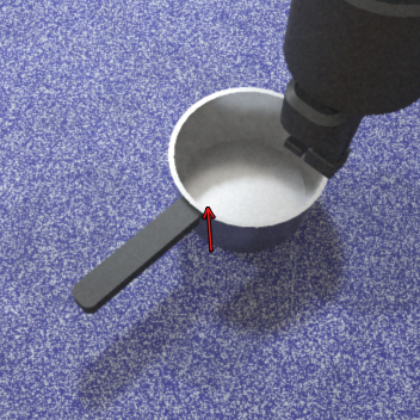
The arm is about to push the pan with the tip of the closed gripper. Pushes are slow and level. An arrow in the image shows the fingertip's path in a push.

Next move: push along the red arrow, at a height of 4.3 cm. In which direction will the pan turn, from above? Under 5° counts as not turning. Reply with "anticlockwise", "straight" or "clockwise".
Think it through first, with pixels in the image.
The push goes from [211, 250] to [207, 208].
In the image, it goes mostly up.
The center of mass is at [239, 184]. Projected to the push's height, it's at [241, 173].
The push's line passes left of the center of mass.
Pushing up, left of the center of mass, turns it clockwise.
Answer: clockwise
